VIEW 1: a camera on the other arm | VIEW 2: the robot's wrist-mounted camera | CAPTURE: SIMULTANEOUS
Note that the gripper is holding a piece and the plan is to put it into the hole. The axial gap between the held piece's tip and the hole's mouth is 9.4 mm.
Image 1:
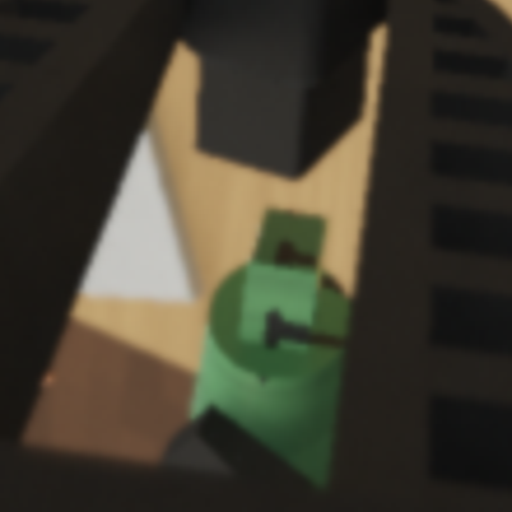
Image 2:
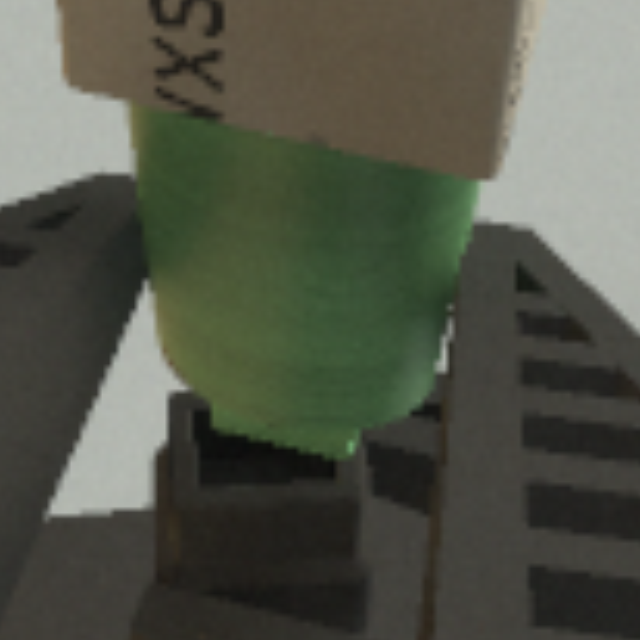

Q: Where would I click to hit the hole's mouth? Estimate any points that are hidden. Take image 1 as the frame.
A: (281, 135)

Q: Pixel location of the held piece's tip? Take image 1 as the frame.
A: (290, 238)

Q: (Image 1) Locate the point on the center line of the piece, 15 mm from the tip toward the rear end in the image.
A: (273, 368)

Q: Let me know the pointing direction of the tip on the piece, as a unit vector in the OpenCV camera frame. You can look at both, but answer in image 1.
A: [0.11, -0.92, -0.38]

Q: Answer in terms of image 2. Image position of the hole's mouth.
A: (264, 444)

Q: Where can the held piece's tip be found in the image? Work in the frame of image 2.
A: (292, 411)

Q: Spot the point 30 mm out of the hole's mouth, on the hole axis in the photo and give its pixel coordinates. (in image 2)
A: (267, 227)

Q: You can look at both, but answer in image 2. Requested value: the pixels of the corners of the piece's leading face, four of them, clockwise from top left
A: (239, 363), (367, 393), (347, 460), (216, 428)

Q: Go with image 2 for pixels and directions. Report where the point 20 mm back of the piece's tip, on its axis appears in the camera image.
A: (300, 250)

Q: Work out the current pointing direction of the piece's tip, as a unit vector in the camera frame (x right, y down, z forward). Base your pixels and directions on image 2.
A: [-0.04, 0.62, 0.78]

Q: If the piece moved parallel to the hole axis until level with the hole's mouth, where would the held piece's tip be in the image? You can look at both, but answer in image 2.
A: (290, 471)

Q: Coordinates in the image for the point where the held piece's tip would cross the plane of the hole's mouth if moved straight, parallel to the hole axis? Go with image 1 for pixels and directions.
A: (296, 151)

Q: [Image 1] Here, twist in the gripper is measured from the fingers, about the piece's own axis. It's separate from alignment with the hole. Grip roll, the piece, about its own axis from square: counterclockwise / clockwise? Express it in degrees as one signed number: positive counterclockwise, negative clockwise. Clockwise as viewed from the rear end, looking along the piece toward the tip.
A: -7

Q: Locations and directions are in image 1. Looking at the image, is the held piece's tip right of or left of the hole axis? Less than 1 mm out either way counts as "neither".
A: Right

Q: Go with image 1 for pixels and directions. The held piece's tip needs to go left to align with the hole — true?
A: Yes

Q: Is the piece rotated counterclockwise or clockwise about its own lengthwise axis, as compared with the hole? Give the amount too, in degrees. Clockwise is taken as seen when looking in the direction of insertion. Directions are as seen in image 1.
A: 19° clockwise

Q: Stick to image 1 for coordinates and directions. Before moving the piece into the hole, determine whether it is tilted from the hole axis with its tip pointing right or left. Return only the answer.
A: Right

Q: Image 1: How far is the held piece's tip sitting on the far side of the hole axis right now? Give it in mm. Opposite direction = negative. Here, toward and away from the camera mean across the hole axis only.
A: -2.8

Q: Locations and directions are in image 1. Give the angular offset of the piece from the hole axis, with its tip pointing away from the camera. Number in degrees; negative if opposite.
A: -1
